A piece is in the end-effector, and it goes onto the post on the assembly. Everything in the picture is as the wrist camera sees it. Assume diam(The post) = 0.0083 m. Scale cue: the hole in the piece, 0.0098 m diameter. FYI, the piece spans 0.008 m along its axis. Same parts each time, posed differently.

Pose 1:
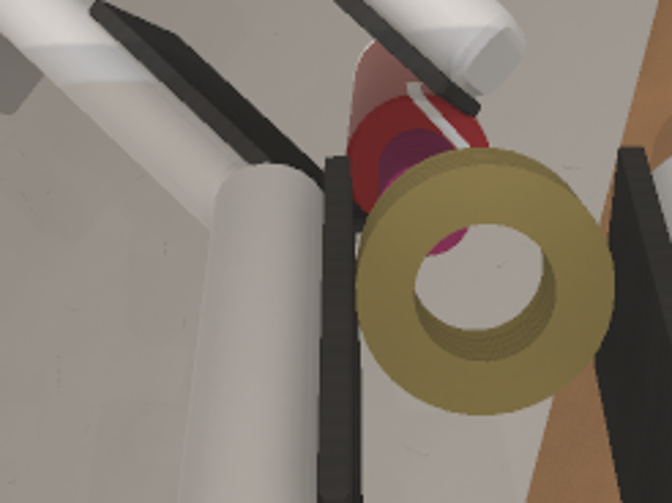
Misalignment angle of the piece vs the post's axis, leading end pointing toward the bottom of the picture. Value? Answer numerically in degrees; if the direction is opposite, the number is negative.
0

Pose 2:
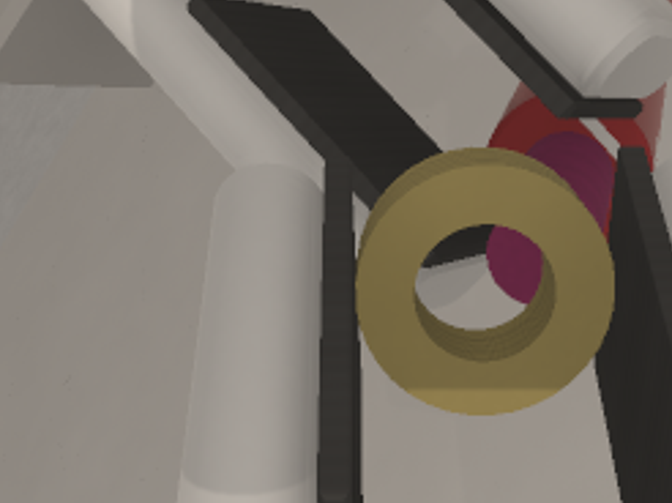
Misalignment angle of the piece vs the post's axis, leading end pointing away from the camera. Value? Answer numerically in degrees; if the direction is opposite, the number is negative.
+10

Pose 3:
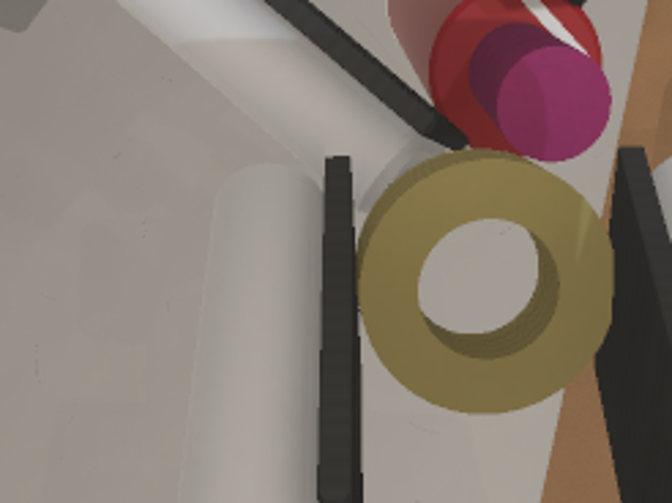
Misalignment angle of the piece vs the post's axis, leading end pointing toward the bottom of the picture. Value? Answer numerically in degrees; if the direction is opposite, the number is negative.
+4

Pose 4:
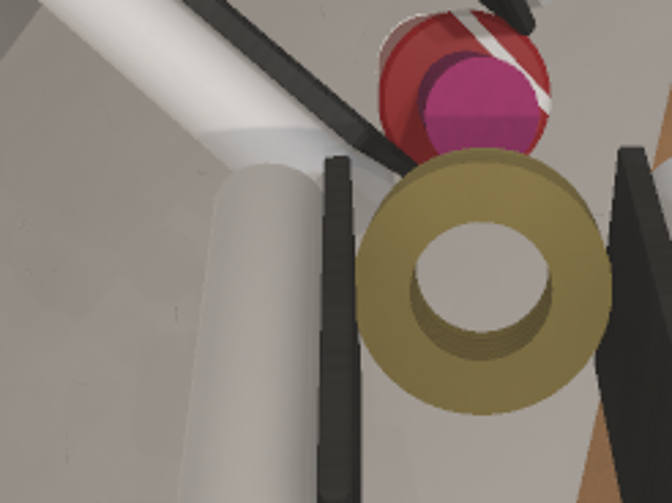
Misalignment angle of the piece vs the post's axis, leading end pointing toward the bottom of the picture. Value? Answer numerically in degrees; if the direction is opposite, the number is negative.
-2

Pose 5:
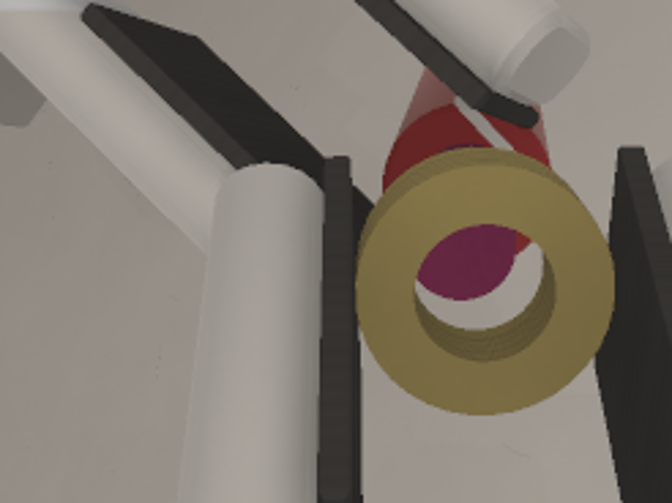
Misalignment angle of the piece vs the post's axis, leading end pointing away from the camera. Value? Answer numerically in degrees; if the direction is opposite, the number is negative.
+1

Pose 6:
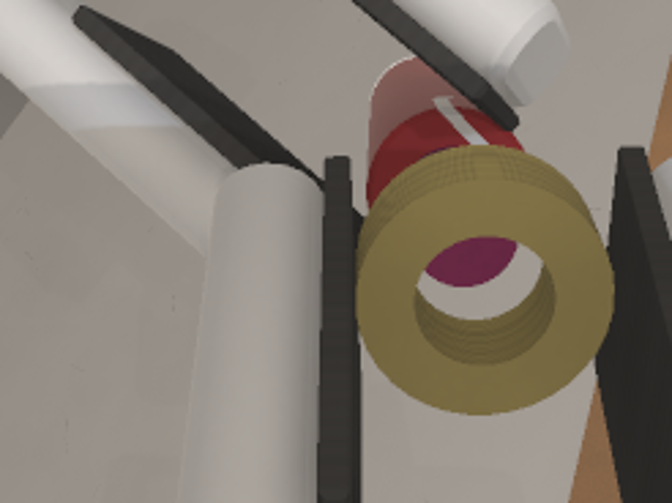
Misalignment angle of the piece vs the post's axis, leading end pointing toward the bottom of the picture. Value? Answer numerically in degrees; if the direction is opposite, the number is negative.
-11

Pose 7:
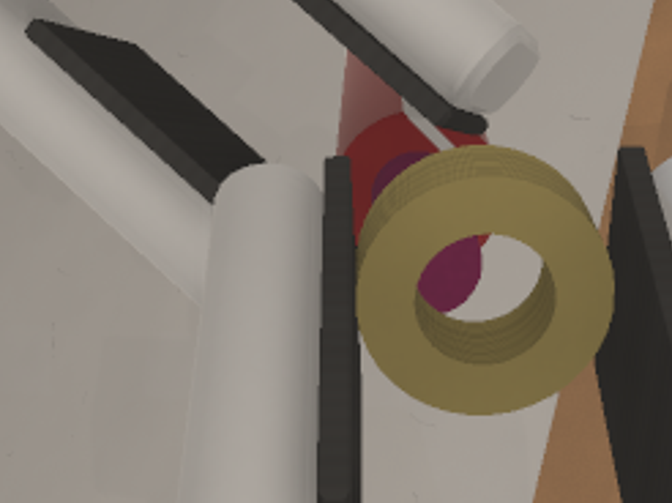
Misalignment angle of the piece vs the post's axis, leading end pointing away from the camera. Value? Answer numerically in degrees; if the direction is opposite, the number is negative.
-4

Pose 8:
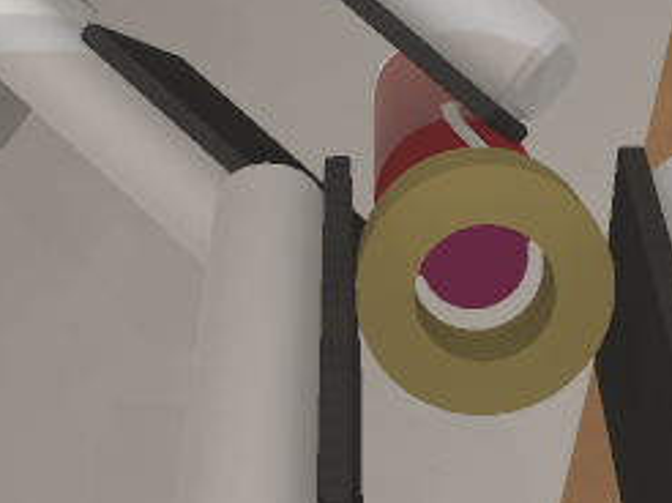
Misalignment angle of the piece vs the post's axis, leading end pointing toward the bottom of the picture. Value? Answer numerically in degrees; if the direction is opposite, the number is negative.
0
